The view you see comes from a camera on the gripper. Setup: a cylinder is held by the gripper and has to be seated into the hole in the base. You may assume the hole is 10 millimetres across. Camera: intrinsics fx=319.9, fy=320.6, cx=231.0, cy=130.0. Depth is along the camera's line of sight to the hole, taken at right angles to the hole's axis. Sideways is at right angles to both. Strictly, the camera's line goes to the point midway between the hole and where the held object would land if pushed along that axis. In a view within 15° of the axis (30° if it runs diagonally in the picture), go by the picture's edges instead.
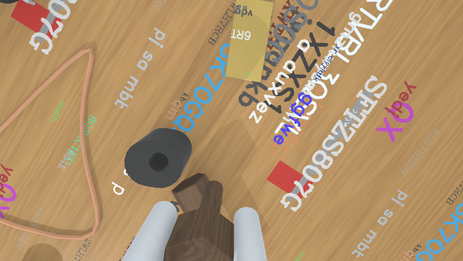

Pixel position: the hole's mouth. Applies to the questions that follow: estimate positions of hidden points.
x=158, y=162
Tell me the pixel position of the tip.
x=214, y=189
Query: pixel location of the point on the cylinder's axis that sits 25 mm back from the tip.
x=209, y=212
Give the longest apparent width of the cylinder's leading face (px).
18 px
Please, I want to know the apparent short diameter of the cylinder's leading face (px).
17 px
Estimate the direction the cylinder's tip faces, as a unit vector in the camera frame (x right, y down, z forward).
[0.03, -0.21, 0.98]
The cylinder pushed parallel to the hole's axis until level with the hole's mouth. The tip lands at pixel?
x=214, y=184
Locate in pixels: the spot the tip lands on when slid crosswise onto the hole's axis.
x=155, y=165
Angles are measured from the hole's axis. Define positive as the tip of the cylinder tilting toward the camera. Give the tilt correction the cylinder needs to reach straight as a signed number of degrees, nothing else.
-2
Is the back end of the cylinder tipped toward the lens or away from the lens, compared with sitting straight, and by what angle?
Away from the lens, 2°
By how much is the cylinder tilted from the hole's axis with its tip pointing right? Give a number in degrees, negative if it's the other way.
0
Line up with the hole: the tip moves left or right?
Left
